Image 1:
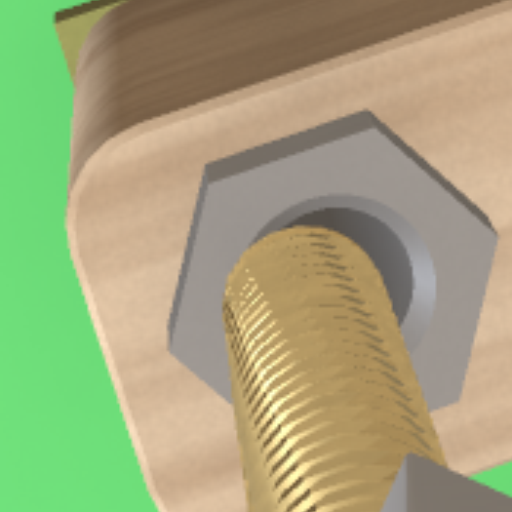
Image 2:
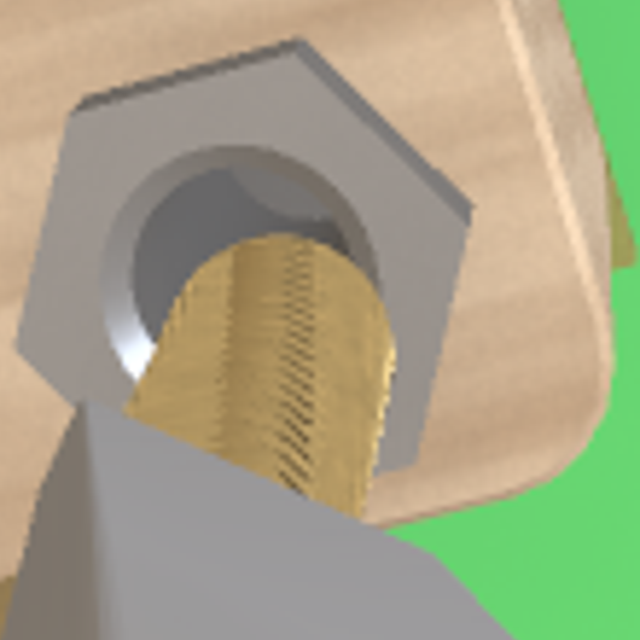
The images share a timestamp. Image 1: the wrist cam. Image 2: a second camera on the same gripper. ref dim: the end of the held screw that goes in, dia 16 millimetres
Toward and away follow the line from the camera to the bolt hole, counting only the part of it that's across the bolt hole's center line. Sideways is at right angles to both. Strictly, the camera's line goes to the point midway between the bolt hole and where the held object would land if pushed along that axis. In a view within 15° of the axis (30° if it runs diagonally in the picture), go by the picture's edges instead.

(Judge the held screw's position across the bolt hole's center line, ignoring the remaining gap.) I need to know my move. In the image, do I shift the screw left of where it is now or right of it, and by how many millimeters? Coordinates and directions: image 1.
Right of it, 3 mm
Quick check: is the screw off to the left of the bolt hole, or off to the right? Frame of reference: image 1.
It's off to the left.
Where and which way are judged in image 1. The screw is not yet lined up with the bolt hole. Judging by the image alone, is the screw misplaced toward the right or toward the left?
Toward the left
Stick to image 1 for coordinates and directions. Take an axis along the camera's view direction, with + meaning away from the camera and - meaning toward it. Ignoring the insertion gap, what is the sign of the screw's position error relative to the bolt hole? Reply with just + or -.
-
